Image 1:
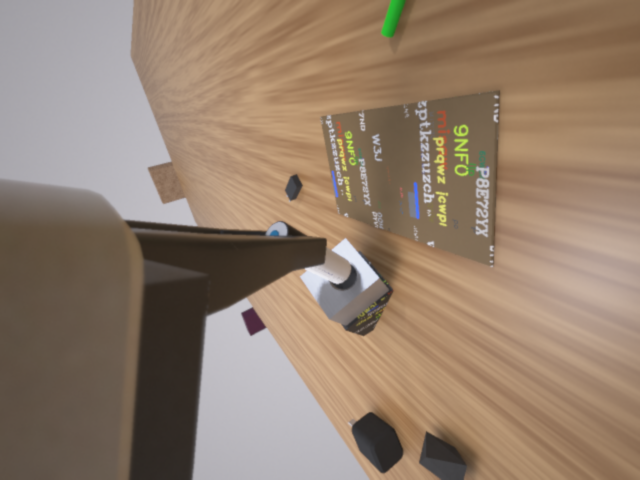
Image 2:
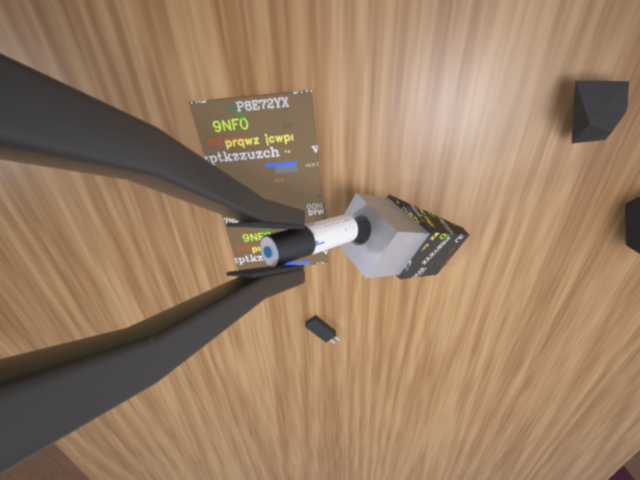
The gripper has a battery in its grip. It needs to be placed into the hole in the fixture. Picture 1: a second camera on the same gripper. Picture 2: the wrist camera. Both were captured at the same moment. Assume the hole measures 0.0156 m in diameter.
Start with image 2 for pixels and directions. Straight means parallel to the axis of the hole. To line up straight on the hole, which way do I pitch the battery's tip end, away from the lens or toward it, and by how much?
Toward the lens, 2°
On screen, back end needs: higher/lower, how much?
Higher, 14°
